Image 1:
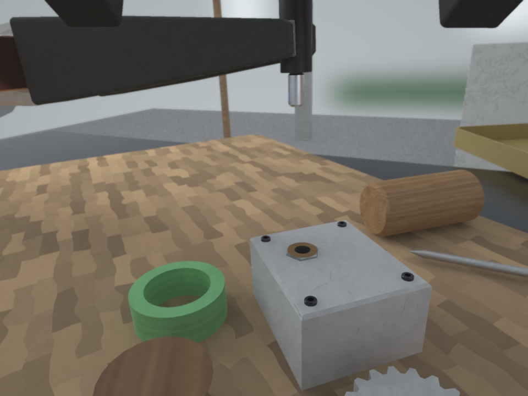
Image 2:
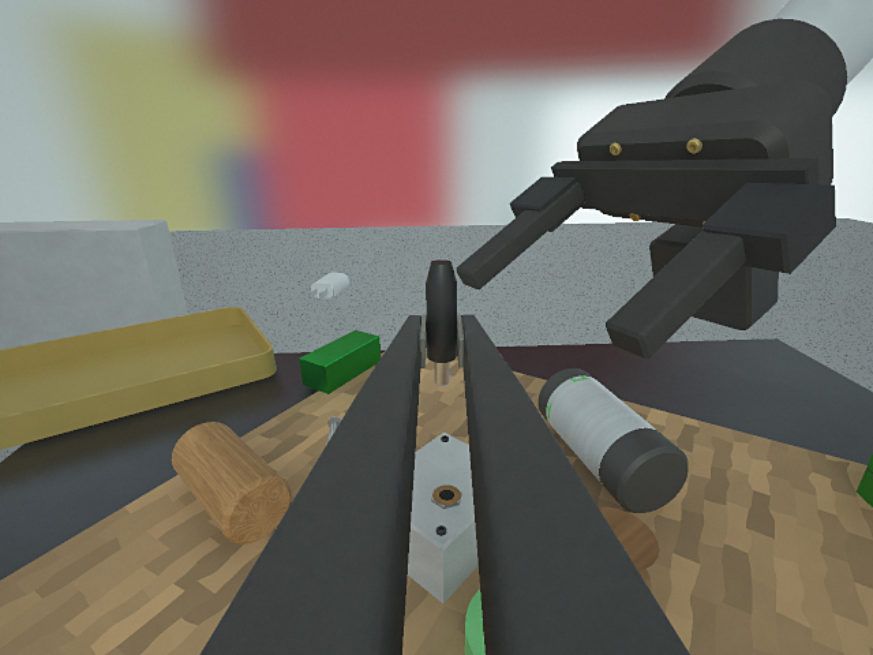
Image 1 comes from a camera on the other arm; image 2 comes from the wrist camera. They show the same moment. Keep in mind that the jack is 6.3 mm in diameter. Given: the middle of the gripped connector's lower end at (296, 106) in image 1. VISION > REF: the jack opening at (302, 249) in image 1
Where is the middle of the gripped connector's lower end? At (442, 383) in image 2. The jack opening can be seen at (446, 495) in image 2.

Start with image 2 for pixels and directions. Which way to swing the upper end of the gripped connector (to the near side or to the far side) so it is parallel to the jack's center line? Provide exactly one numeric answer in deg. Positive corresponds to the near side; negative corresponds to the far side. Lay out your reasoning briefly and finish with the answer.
If it were straight, the gripped connector would be seen about 60° from end-on
It's seen about 60° from end-on
Its upper end leans 60 - 60 = 0°
=> 0
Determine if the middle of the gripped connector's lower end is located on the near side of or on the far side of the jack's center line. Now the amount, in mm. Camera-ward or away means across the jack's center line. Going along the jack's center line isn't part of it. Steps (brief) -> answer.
Image 2: tip at (442, 383), jack at (446, 495)
Image 1: tip at (296, 106), jack at (302, 249)
Let g be the gap along the axis, d the offset away from image 2's camera, and s the offset to the right in image 2
s ≈ -1.6 mm
In image 2 it looks 37.8 mm out along the axis: 0.73 g + 0.68 d = 37.8
In image 1 it looks 48.4 mm out along the axis: 0.87 g - 0.21 d - 0.45 s = 48.4
Solving: g = 54.2 mm, d = -2.6 mm
=> Near side, 2.6 mm
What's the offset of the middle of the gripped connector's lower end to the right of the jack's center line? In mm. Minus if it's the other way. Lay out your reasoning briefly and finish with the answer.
Tip at (442, 383), jack at (446, 495)
Gap along the axis ≈ 54.1 mm
Pushed straight in, it lands at (442, 500)
Its miss has a component of 4.0 px left
Scale that way ≈ 2.44 px/mm
Offset = 4.0 / 2.44 = 1.6 mm
=> -1.6
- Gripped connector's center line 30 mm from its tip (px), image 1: (295, 7)
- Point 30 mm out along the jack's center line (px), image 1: (302, 176)
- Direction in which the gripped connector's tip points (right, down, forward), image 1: [0.04, 0.93, 0.37]
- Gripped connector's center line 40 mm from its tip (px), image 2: (441, 276)
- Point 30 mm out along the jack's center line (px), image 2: (446, 434)
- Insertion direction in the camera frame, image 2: [0.01, 0.92, 0.39]
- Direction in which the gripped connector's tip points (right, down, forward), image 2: [0.01, 0.92, 0.39]
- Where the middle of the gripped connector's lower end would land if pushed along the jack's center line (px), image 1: (297, 246)
